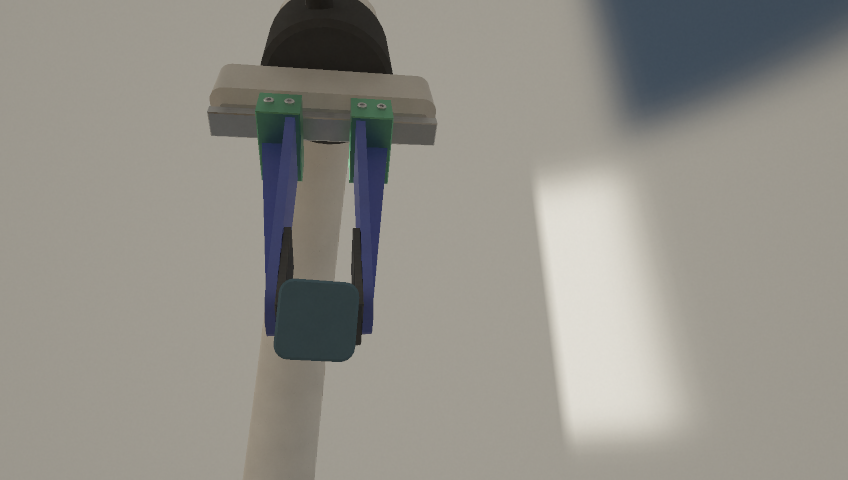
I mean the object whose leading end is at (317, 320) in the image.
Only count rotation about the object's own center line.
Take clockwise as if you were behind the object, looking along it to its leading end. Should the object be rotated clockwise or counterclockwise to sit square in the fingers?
clockwise
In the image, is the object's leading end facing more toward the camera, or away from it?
toward
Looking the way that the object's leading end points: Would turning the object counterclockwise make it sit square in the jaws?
no
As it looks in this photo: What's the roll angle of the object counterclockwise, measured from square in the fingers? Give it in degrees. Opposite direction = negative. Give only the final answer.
-4
